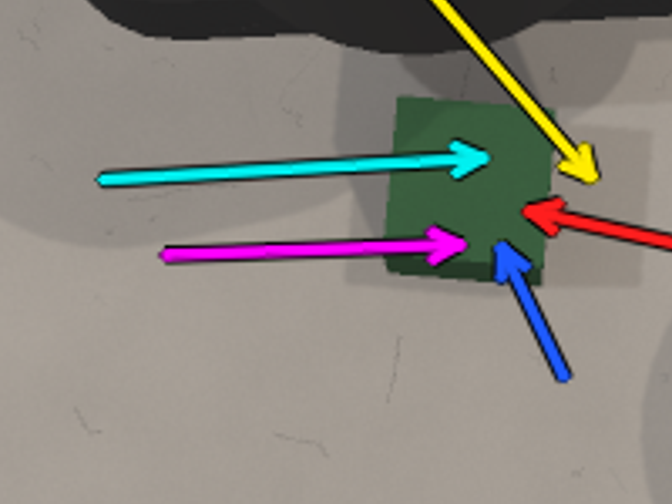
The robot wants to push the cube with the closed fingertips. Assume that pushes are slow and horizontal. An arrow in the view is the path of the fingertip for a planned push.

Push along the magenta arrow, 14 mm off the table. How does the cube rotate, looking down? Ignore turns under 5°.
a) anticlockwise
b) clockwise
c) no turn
a
